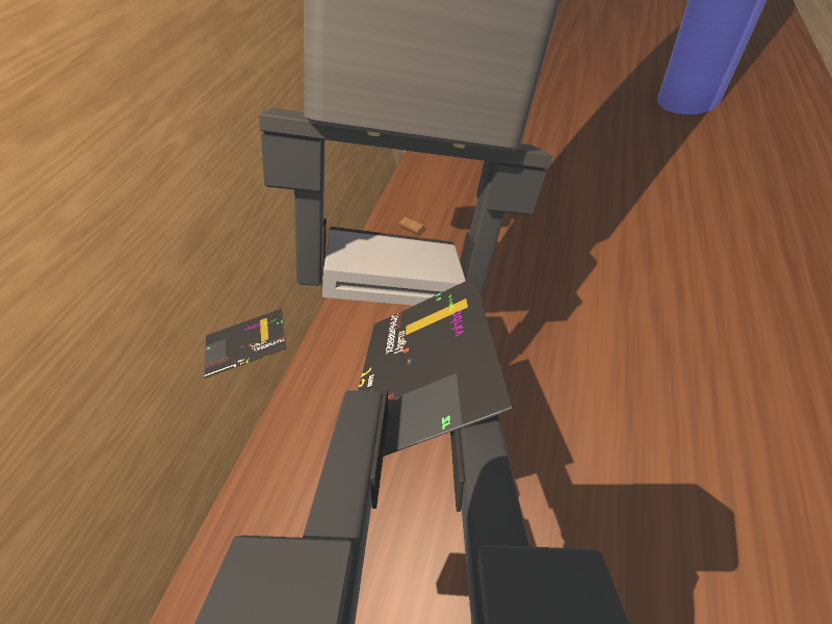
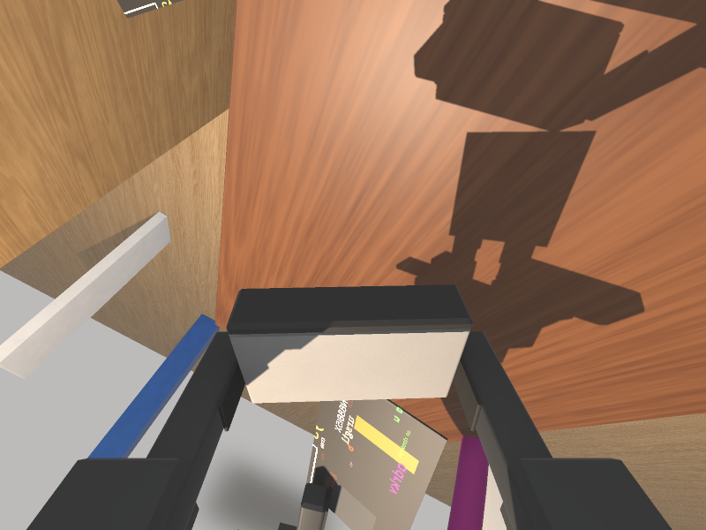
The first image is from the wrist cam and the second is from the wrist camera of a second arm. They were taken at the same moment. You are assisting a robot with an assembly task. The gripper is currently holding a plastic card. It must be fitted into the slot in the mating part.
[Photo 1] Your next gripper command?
Swing the plastic card's rear end 6° right and 16° away from the camera, pivoting on its tip. Twist it 40° clockwise, as seen from its rear end. Shift the plastic card 12.4 mm left and 1.8 mm towards the camera. Then push it straight in.

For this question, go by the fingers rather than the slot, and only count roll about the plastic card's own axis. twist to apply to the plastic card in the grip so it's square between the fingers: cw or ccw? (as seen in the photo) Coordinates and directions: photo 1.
cw

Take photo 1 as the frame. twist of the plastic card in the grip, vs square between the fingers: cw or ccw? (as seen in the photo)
ccw
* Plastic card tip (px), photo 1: (423, 301)
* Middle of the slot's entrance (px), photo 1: (395, 290)
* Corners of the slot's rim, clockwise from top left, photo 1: (337, 282), (451, 293), (449, 298), (336, 287)
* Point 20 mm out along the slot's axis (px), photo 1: (398, 319)
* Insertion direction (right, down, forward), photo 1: [-0.09, -0.67, 0.73]
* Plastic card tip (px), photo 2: (381, 395)
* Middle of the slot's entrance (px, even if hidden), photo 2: (349, 379)
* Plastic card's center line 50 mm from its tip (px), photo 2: (358, 477)
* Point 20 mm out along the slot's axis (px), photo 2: (349, 406)
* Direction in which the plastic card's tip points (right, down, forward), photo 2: [0.17, -0.90, -0.40]
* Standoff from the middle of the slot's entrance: 8.5 mm
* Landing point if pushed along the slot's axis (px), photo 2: (383, 382)
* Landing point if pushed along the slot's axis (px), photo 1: (421, 290)
